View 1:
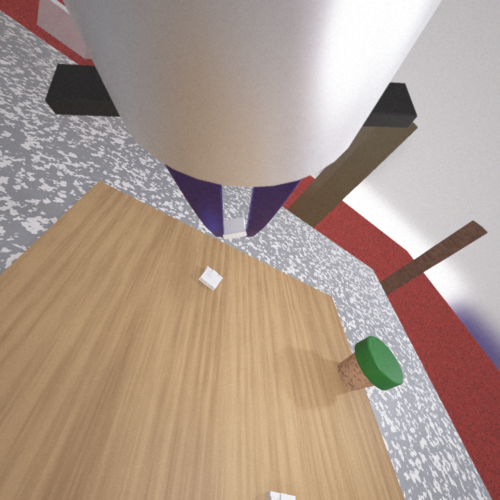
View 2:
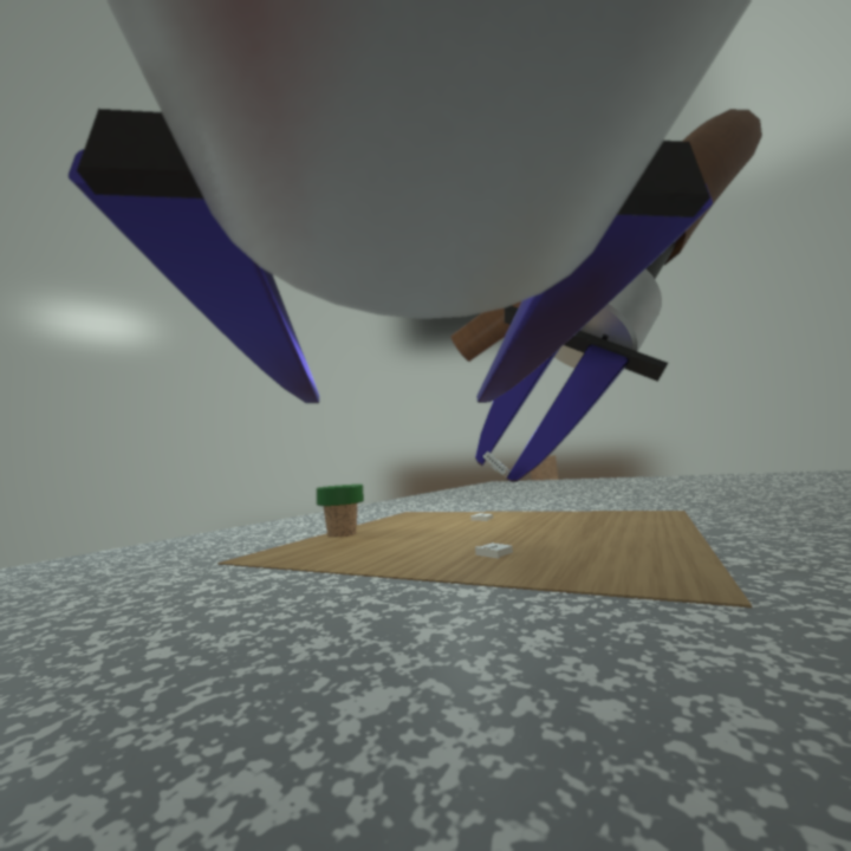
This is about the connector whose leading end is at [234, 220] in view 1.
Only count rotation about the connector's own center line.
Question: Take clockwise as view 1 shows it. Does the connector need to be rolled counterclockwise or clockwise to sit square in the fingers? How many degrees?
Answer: clockwise, 14°
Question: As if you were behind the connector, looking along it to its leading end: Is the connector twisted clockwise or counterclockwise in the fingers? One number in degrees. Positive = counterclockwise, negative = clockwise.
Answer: 14
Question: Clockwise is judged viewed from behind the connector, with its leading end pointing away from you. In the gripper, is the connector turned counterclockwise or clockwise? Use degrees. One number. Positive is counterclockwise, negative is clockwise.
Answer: 14
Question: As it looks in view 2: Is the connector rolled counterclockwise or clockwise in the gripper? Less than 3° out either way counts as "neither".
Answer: clockwise
